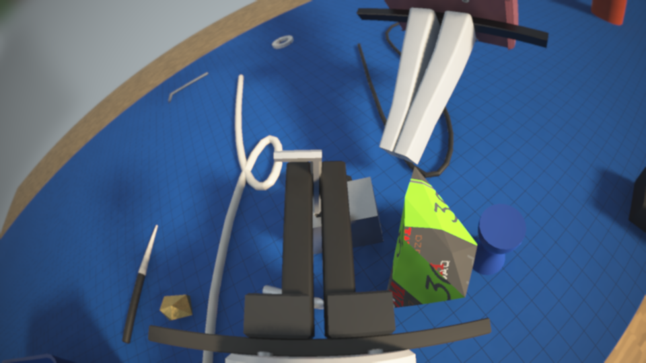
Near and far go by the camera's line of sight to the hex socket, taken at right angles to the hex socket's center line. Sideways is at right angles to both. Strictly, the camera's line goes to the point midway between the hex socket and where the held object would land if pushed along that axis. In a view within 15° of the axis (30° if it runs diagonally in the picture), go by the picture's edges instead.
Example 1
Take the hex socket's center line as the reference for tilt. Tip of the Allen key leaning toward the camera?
No
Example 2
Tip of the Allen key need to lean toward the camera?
Yes
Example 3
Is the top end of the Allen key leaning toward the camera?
Yes
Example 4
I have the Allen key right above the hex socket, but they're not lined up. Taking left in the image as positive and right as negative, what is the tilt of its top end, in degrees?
-12.7°
